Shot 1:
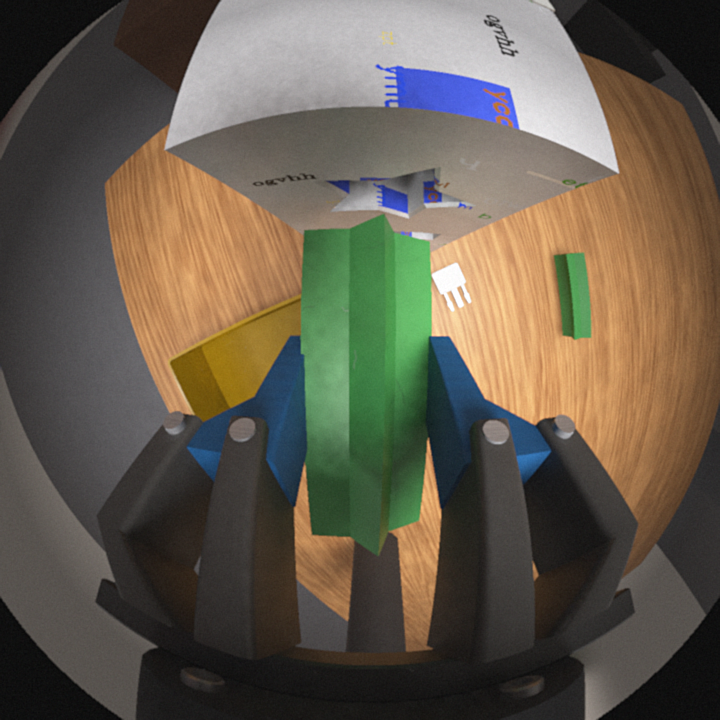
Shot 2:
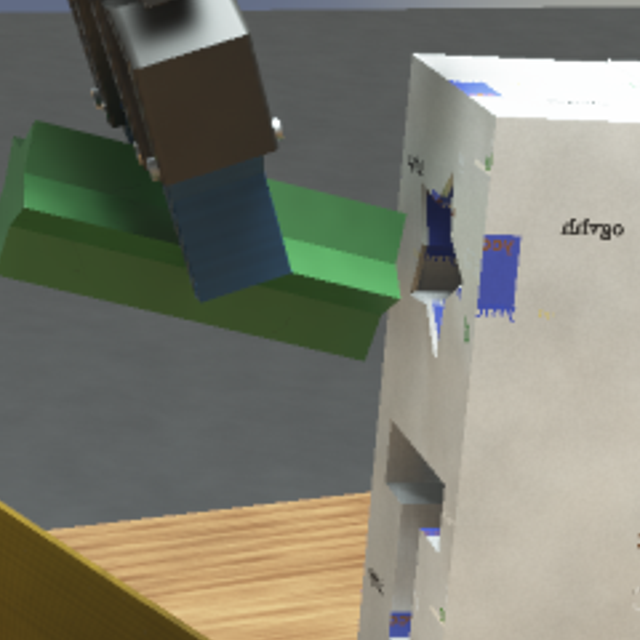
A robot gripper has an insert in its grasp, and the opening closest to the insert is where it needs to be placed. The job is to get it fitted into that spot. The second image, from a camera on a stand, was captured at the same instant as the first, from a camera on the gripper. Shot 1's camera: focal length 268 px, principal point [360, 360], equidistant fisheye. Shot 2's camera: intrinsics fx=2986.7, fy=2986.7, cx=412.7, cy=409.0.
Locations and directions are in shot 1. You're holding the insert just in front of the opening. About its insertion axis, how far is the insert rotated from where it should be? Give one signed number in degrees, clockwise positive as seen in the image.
-3.9°
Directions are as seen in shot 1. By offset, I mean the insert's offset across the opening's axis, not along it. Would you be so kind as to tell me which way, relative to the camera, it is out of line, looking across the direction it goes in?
Away from the camera
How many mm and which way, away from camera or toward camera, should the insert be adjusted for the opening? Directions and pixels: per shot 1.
7.5 mm toward the camera.
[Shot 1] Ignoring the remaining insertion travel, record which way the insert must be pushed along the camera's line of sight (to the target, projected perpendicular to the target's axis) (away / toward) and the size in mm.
Toward, 7.5 mm
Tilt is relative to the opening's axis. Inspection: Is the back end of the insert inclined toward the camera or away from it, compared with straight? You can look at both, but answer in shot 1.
The back end is inclined 11.9° toward the camera.
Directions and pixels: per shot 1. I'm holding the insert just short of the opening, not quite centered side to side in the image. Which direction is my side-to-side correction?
Rightward.
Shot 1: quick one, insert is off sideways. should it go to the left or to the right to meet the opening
to the right
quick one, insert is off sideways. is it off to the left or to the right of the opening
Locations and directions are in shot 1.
to the left
